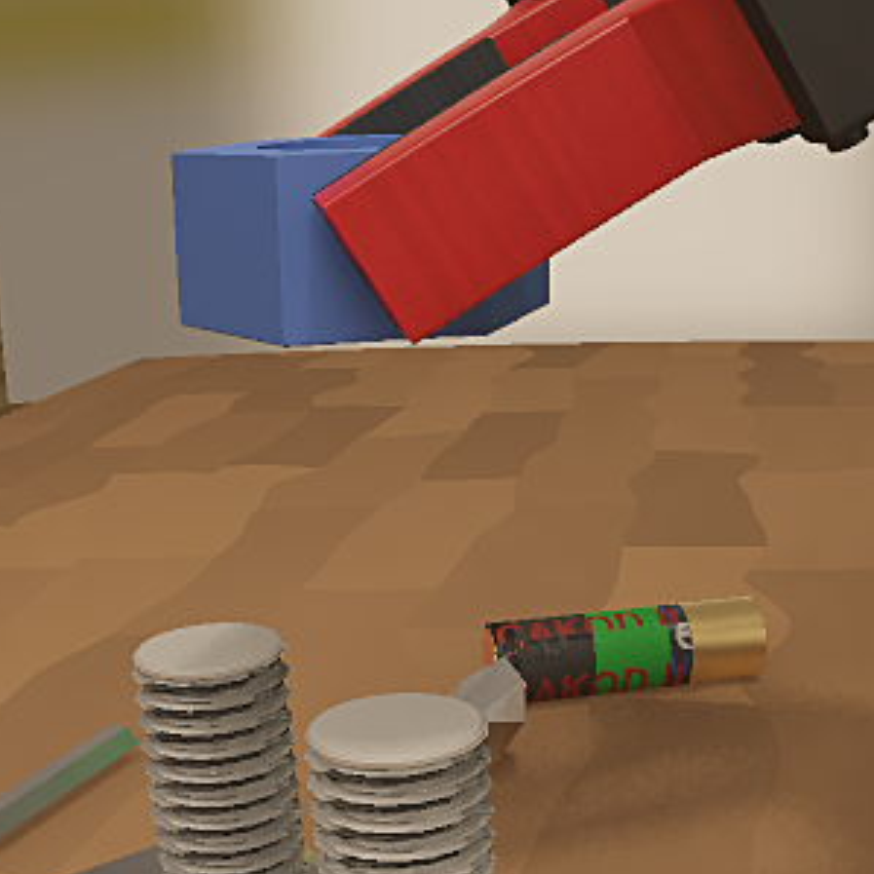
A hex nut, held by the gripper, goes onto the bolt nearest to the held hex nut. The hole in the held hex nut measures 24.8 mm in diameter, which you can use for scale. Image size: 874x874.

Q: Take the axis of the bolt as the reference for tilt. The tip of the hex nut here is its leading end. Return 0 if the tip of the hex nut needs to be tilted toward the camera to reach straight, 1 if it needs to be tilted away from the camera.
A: 0
